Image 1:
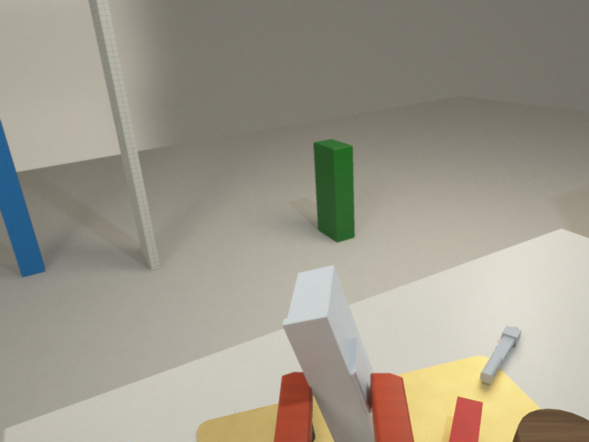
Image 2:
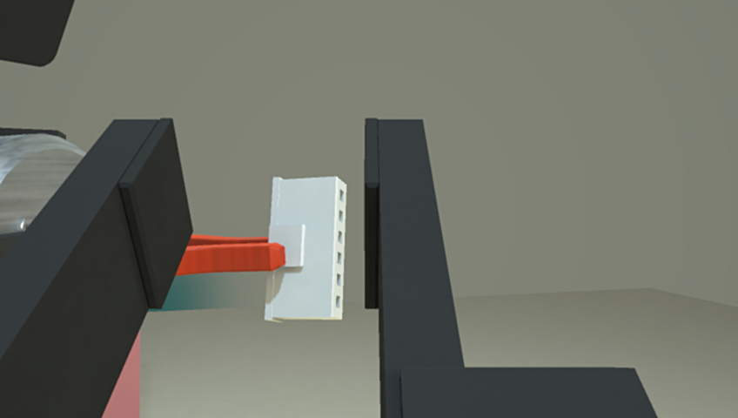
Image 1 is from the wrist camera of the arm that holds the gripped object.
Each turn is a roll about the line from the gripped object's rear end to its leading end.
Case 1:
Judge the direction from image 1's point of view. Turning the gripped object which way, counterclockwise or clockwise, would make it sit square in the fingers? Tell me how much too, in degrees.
17 degrees clockwise
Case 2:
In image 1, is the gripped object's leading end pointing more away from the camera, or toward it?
away
